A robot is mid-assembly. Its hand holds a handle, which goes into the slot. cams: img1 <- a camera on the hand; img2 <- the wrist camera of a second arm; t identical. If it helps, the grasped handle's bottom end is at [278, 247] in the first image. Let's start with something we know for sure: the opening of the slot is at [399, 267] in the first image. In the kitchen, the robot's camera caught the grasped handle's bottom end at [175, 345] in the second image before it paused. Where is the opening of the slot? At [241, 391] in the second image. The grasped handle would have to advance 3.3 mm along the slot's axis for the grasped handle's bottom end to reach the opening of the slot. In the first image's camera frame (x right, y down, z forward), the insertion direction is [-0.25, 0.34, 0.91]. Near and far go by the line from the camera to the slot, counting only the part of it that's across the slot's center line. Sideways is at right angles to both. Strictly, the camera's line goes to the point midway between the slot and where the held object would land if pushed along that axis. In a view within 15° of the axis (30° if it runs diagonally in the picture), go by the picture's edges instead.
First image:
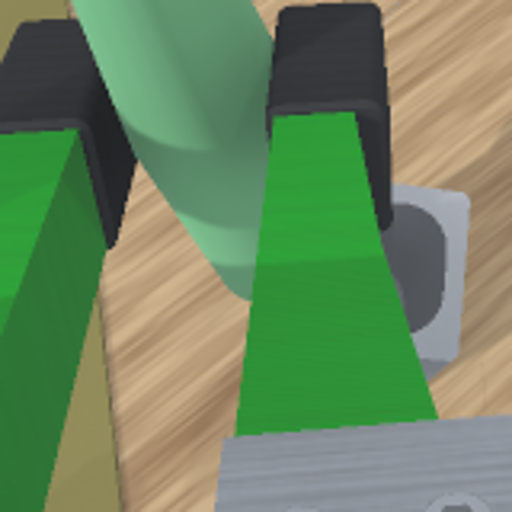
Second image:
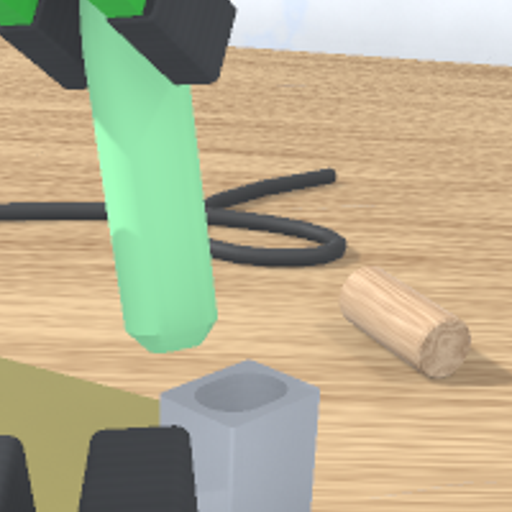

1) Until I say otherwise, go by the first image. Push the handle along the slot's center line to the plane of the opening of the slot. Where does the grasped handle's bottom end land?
[276, 253]
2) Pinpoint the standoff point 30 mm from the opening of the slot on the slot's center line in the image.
[443, 205]
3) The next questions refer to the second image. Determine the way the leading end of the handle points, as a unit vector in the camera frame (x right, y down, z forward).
[0.07, 0.91, 0.41]
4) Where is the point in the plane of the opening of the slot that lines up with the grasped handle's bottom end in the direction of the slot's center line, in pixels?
[174, 363]
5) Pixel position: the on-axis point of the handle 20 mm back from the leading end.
[159, 232]
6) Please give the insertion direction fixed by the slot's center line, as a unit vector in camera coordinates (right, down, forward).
[-0.09, 0.85, 0.52]
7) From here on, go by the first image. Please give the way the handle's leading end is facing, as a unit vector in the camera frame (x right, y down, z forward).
[-0.05, 0.36, 0.93]
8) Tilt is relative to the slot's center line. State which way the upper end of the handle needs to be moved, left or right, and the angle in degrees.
Right, 11 degrees
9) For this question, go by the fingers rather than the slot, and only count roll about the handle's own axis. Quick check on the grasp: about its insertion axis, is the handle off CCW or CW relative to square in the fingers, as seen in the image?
CW
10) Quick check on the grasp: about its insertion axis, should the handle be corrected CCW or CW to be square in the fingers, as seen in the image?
CCW
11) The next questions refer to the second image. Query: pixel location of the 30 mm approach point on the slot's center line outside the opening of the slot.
[248, 220]
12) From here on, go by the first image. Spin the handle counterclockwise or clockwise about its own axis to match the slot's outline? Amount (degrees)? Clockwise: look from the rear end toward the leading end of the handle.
20° counterclockwise
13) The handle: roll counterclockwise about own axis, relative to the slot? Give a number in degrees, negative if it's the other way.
-20
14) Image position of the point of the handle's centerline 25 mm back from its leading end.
[249, 186]
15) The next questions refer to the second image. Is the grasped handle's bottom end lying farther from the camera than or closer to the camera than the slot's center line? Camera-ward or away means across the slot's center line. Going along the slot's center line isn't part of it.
Farther
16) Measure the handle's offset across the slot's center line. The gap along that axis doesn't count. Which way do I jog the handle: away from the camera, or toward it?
toward
